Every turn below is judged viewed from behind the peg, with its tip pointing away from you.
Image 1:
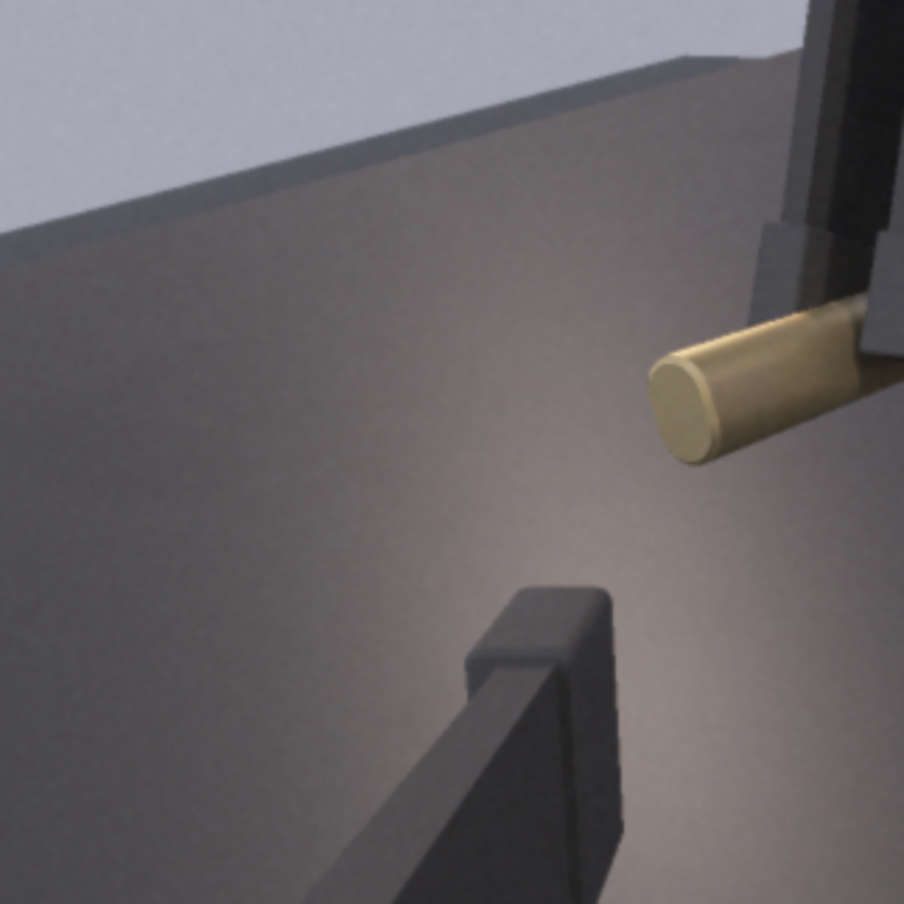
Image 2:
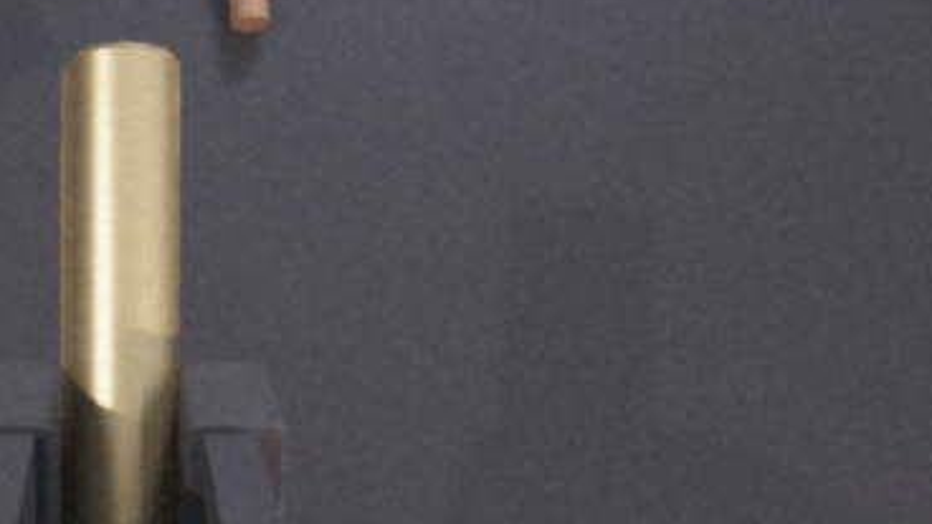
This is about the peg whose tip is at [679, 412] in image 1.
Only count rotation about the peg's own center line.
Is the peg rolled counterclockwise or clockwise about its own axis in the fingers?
clockwise
